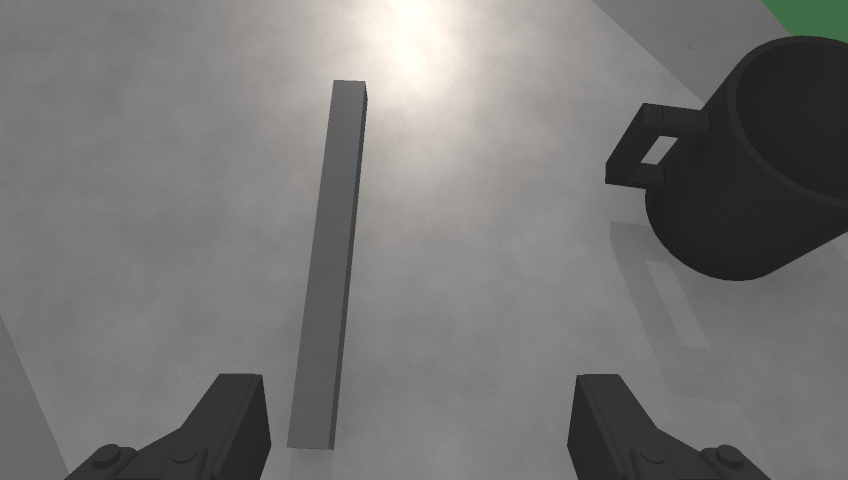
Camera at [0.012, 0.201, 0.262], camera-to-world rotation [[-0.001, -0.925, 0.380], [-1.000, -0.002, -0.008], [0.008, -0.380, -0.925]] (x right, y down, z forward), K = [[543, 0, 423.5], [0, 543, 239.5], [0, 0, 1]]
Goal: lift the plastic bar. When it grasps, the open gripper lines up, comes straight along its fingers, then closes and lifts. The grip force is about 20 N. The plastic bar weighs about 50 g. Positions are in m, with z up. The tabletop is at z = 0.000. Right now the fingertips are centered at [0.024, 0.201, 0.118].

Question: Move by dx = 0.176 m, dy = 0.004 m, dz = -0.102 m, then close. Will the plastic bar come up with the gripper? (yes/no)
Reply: no

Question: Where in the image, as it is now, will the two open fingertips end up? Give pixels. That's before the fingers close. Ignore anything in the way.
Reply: [343, 92] and [483, 92]

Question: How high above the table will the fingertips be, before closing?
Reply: 0.017 m

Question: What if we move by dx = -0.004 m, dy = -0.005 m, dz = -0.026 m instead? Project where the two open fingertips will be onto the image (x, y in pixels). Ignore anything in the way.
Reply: [306, 434] and [568, 434]

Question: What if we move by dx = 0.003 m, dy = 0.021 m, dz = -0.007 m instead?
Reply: [195, 402] and [484, 403]

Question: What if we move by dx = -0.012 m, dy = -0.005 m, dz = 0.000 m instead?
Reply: [282, 460] and [595, 460]

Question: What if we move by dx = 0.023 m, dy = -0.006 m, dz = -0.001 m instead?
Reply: [301, 323] and [585, 323]

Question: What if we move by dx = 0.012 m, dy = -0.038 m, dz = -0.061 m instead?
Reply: [419, 390] and [629, 391]
